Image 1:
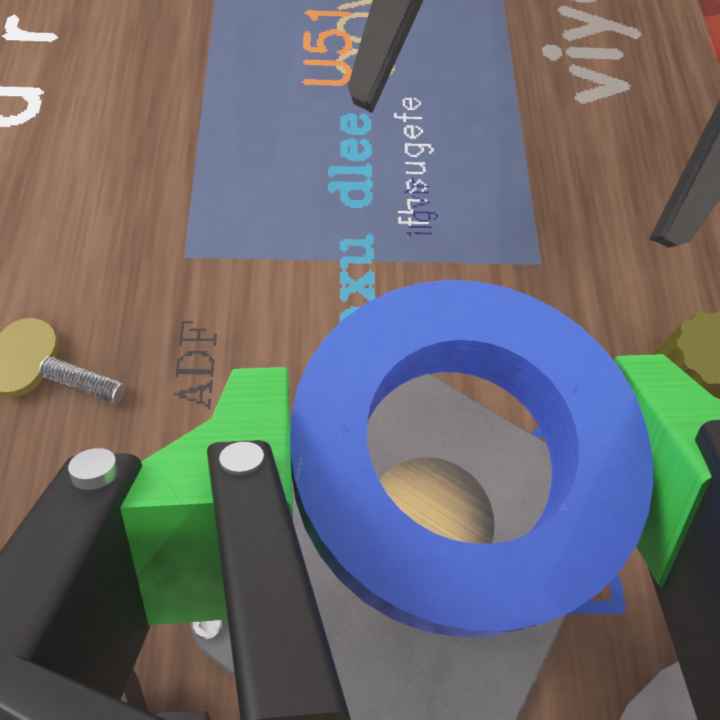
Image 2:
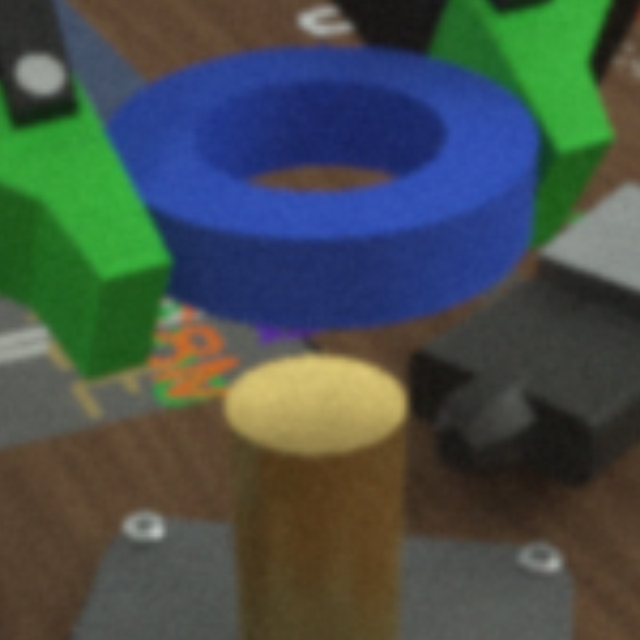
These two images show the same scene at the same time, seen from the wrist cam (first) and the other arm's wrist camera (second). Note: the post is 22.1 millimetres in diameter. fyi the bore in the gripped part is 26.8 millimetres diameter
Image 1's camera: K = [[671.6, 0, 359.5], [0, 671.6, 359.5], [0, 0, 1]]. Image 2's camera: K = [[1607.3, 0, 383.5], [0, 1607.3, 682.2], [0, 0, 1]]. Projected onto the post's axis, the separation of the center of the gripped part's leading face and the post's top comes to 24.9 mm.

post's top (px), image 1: (430, 519)
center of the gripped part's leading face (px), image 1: (456, 459)
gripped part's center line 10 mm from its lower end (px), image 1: (473, 435)
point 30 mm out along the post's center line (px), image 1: (463, 472)
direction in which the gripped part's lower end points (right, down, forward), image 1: [-0.08, 0.44, 0.89]
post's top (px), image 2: (315, 403)
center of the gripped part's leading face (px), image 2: (322, 222)
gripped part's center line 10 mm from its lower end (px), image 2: (320, 134)
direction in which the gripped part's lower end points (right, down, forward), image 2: [0.00, 0.72, 0.69]
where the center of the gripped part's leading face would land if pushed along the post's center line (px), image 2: (325, 416)
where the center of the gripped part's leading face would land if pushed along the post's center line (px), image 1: (430, 501)

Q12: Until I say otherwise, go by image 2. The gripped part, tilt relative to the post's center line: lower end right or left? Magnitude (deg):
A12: right, 1°

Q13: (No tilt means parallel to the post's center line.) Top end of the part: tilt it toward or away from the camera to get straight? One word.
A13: away

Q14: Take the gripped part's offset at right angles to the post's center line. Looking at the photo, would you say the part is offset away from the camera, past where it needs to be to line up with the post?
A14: No

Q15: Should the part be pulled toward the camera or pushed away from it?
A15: pushed
